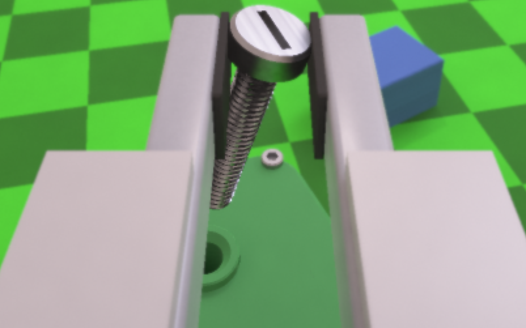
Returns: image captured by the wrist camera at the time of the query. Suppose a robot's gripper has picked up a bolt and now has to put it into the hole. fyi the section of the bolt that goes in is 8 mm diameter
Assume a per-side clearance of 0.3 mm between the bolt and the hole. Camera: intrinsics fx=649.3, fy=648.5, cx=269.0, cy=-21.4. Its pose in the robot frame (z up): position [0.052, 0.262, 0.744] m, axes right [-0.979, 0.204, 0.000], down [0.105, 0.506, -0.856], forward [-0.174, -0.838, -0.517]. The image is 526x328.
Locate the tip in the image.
(213, 194)
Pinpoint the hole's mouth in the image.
(204, 253)
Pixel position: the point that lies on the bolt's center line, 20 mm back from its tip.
(237, 128)
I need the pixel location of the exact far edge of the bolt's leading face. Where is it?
(212, 179)
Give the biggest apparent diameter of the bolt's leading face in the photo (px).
37
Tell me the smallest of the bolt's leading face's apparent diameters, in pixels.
29
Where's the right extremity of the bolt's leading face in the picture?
(230, 195)
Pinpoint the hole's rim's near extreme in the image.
(205, 269)
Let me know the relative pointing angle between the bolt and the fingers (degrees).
89
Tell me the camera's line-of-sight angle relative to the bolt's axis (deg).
40
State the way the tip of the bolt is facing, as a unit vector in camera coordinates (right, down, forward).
[-0.28, 0.81, 0.52]
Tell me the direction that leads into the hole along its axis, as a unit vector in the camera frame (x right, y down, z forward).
[0.00, 0.86, 0.52]
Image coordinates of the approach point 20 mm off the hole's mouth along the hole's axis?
(199, 194)
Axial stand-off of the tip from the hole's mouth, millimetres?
23.7 mm
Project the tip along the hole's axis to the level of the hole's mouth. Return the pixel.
(217, 265)
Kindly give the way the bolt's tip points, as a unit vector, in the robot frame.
[0.27, -0.08, -0.96]
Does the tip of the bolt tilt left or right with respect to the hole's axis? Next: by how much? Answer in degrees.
16° left
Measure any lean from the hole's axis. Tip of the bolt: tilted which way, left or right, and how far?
16° to the left
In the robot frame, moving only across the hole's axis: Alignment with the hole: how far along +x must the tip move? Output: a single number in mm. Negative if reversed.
2.6
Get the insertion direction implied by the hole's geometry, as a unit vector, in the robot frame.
[0.00, 0.00, -1.00]
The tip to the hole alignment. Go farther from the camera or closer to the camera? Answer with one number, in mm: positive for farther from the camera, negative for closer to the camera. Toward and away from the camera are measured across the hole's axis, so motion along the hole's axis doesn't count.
3.8
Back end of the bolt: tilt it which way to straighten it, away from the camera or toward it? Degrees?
Away from the camera, 4°
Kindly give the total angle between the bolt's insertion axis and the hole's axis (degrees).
16
